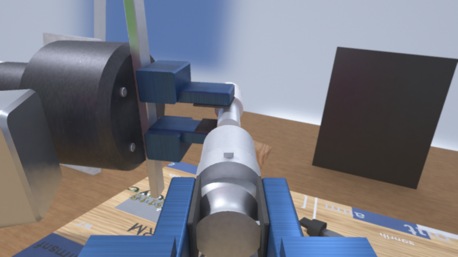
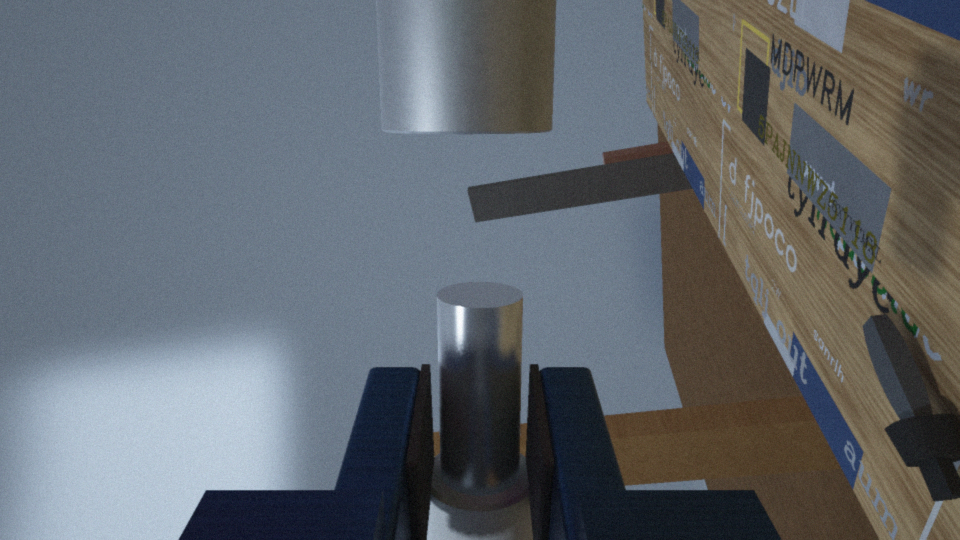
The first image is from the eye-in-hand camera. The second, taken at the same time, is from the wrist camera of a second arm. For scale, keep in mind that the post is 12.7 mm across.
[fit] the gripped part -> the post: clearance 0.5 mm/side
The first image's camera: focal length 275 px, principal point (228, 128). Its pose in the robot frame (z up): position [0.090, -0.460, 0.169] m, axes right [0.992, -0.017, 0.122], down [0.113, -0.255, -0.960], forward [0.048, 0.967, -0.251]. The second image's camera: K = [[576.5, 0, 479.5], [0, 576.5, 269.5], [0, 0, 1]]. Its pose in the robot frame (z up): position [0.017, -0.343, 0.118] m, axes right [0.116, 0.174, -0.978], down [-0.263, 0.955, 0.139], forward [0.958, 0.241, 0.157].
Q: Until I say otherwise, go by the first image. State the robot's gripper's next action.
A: Move the gripped part 1.7 mm to the far side. Then guide it straight on.
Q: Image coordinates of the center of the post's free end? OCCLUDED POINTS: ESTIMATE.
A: (228, 129)
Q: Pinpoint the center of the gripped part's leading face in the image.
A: (228, 147)
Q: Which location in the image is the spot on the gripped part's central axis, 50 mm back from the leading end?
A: (227, 232)
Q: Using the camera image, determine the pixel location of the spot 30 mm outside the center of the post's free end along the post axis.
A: (228, 159)
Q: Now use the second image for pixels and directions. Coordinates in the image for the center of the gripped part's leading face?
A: (467, 131)
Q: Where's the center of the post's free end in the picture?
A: (479, 293)
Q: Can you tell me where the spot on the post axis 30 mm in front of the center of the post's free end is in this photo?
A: (479, 79)
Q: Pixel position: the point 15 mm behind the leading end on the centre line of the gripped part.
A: (466, 12)
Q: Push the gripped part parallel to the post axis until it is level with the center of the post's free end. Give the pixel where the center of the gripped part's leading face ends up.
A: (468, 293)
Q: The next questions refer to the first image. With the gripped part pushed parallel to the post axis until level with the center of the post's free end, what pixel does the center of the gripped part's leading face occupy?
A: (228, 126)
